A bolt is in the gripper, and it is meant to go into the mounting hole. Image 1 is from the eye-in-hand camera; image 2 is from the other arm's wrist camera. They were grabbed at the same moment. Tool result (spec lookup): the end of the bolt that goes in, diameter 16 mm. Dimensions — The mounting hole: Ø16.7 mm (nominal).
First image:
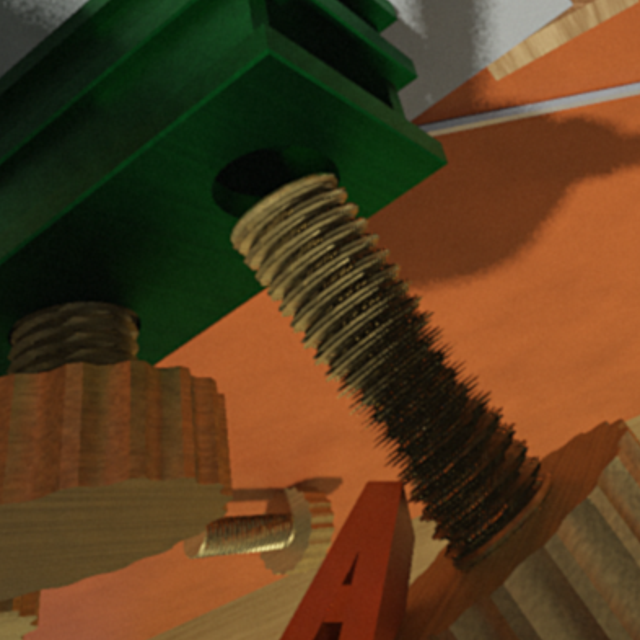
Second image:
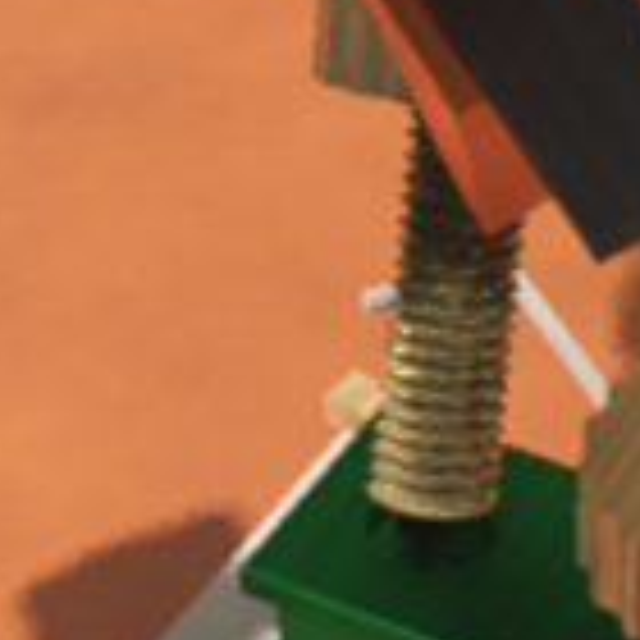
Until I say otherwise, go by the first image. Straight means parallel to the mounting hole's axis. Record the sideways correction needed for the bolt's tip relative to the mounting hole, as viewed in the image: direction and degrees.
Right, 23°
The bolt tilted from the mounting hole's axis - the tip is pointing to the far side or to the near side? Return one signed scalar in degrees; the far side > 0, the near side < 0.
-17
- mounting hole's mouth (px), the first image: (278, 185)
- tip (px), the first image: (283, 206)
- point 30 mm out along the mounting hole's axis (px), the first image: (310, 392)
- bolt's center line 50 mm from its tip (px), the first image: (507, 525)
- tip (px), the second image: (432, 500)
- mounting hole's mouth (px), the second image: (433, 522)
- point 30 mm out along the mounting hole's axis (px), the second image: (424, 336)
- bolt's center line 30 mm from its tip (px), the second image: (458, 259)
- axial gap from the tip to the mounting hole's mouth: 3.6 mm
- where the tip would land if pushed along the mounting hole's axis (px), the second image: (434, 521)
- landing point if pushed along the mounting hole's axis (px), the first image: (280, 186)
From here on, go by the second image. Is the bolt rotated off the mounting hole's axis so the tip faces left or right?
left
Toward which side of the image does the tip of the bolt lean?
Left
